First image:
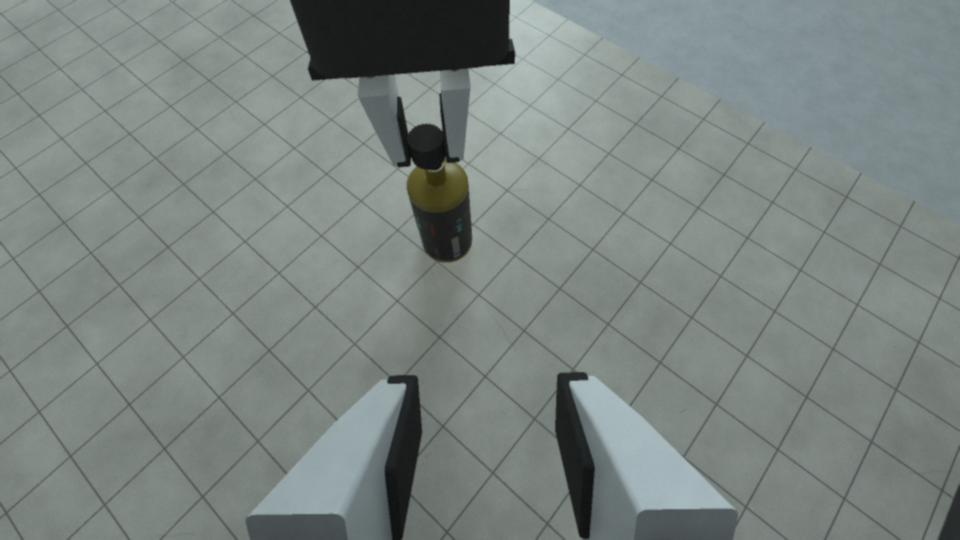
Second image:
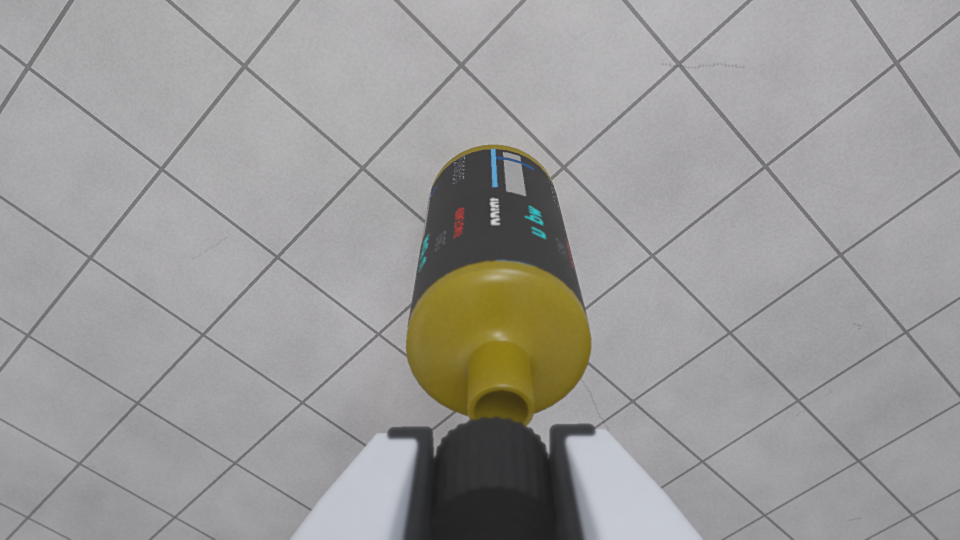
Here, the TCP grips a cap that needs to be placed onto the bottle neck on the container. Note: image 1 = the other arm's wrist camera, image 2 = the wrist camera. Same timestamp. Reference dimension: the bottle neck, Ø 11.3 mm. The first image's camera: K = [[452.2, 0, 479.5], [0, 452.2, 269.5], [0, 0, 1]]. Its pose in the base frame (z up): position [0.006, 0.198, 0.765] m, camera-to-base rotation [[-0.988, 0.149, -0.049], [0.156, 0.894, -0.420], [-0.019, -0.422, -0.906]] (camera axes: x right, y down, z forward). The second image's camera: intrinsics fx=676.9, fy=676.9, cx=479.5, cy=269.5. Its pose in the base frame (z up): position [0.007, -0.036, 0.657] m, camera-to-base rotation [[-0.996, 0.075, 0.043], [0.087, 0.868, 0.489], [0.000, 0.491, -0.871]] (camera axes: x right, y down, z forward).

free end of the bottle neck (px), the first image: (433, 163)
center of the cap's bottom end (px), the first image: (428, 155)
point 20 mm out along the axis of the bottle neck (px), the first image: (429, 138)
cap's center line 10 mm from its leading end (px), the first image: (426, 142)
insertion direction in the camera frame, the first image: [0.02, 0.42, 0.91]
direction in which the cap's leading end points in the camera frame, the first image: [0.02, 0.43, 0.90]
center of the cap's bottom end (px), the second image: (491, 460)
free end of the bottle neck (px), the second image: (501, 411)
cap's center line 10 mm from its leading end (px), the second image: (492, 510)
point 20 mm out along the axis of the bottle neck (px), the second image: (504, 505)
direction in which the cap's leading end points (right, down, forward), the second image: [0.00, -0.49, 0.87]
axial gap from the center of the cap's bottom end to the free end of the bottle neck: 9.1 mm
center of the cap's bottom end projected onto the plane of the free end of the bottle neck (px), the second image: (490, 420)
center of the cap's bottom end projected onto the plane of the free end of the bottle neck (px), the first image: (430, 166)

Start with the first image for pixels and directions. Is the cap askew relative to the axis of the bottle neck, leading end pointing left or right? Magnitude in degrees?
0°

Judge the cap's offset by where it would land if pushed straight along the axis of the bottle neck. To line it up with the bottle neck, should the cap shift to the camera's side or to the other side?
the other side

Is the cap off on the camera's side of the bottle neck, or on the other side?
the camera's side

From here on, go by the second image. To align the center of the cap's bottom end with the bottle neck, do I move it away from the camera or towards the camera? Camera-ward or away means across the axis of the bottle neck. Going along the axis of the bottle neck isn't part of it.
towards

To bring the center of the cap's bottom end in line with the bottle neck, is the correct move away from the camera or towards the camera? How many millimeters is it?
towards, 2.0 mm
